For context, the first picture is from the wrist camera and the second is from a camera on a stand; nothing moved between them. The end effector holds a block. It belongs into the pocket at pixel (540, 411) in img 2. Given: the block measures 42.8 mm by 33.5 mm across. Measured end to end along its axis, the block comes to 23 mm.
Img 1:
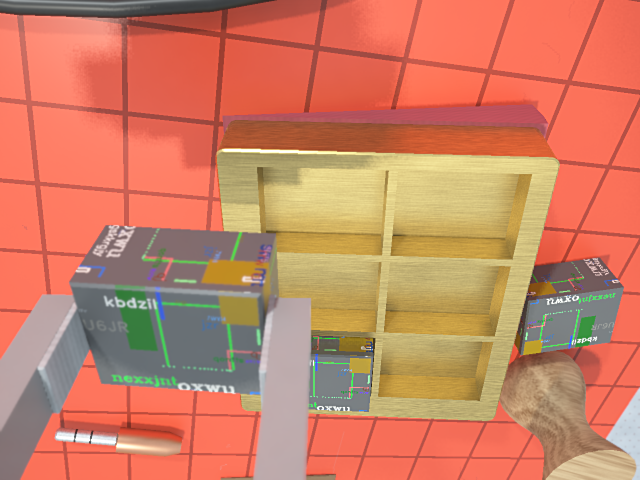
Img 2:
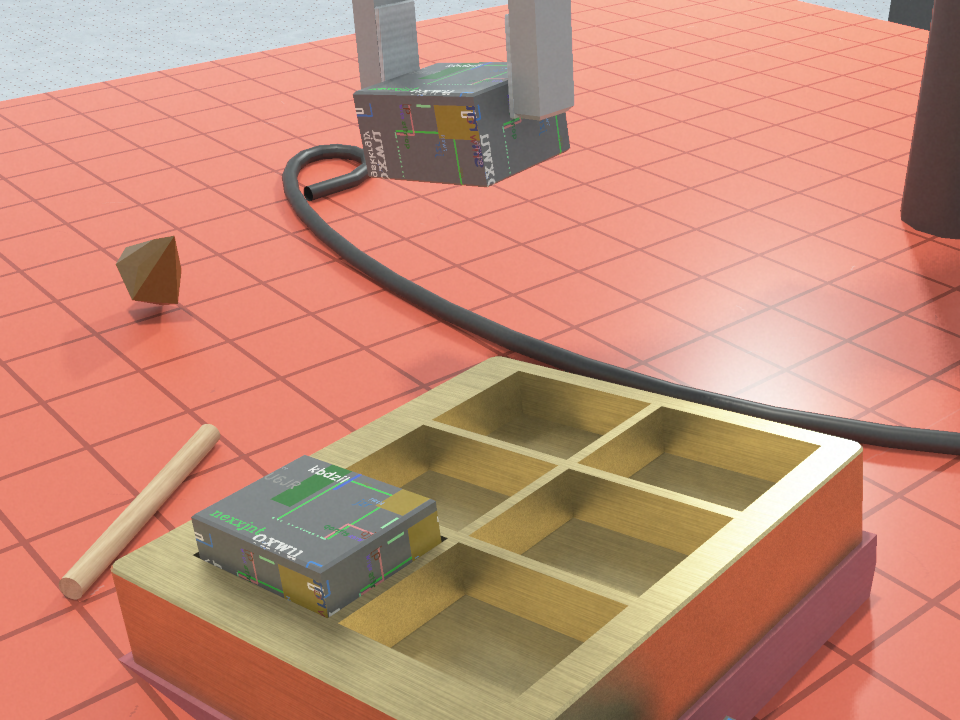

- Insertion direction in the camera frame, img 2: [0.11, 0.92, 0.39]
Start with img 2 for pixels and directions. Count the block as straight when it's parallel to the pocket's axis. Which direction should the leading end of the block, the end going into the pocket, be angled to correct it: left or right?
left
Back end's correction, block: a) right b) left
a
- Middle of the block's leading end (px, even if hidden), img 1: (198, 279)
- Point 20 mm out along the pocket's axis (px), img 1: (319, 245)
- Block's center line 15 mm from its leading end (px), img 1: (183, 319)
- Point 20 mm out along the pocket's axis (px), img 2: (533, 340)
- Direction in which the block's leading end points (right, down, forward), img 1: [0.08, -0.59, 0.80]
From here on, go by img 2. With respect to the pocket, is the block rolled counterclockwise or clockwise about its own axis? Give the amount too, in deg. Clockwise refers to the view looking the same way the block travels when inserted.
0.0°
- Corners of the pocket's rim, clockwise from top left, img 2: (431, 419), (518, 370), (651, 403), (566, 459)
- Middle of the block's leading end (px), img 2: (468, 164)
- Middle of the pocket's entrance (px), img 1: (322, 213)
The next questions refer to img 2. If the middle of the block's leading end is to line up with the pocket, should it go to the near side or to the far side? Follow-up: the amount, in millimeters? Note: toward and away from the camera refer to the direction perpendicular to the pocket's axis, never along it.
Near side, 32 mm
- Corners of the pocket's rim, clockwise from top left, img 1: (256, 166), (388, 170), (382, 255), (261, 251)
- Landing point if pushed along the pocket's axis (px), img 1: (235, 172)
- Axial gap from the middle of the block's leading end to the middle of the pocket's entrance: 59 mm
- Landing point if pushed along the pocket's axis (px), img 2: (492, 368)
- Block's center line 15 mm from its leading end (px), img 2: (459, 108)
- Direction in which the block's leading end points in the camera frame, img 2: [0.15, 0.91, 0.38]
